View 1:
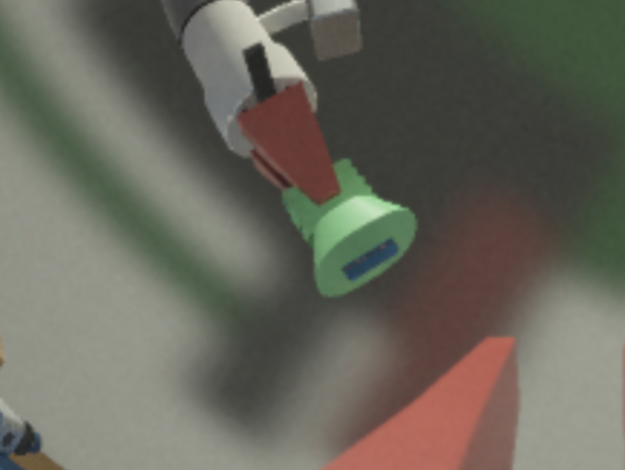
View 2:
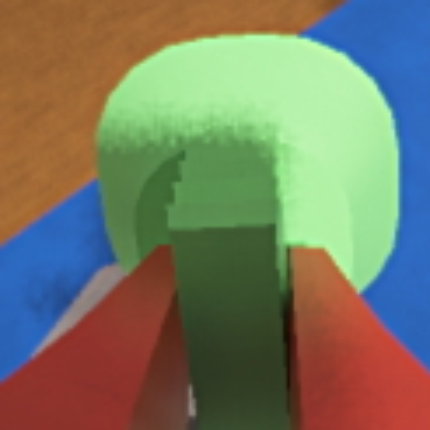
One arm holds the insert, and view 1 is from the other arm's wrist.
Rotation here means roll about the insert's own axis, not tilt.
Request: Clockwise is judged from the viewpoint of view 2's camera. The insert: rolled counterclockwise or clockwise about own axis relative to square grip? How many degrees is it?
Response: 4° counterclockwise
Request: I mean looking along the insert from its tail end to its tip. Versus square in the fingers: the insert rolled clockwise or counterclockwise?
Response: Counterclockwise
